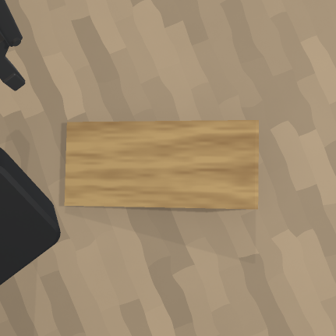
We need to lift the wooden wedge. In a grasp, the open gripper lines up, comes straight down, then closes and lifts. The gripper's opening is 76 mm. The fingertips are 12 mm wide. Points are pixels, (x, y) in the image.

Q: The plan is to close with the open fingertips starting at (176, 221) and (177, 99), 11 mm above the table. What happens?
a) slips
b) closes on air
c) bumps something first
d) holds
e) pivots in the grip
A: d
